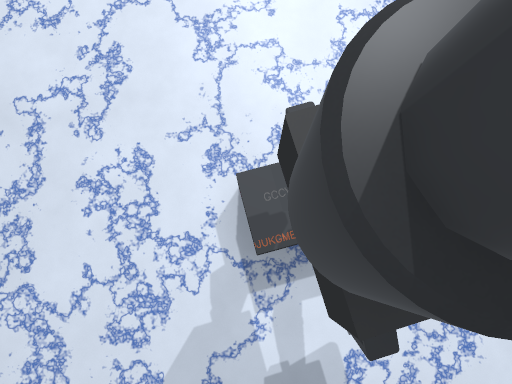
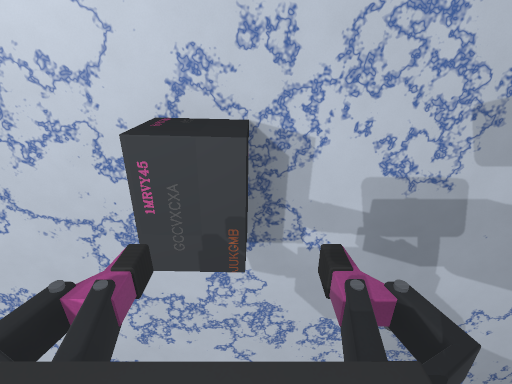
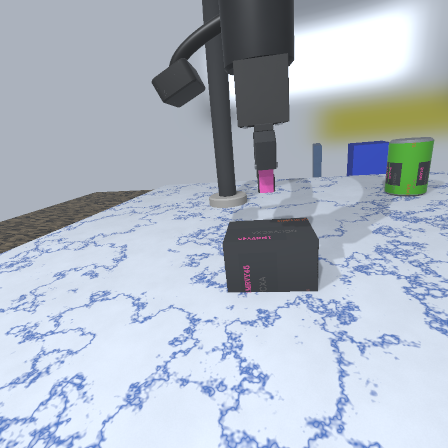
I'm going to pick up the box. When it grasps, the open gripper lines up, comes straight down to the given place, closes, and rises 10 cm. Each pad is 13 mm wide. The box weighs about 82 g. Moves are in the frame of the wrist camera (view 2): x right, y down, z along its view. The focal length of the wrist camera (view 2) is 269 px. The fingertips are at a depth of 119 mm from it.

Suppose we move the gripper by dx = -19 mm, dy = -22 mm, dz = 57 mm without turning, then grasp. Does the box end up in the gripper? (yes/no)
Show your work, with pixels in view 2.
Open fingertips: (156, 203) and (269, 203)
Their height above the table: 38 mm
Way in: a finger hits the box at (143, 205).
Answer: no

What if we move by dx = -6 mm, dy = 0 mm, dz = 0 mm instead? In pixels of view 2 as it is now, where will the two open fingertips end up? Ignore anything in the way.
(138, 258) and (305, 258)
